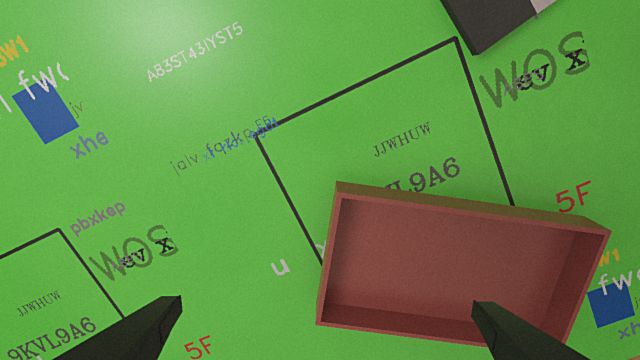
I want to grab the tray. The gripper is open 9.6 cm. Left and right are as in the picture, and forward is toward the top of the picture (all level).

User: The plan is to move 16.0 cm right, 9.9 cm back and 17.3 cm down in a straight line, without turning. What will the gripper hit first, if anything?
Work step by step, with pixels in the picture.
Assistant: Path of the gripper's tip: (326, 305) to (507, 280)
Height above the table: 17.9 cm to 0.6 cm
After 23.9 cm, a finger hits the tray at (580, 297).
Answer: The tray
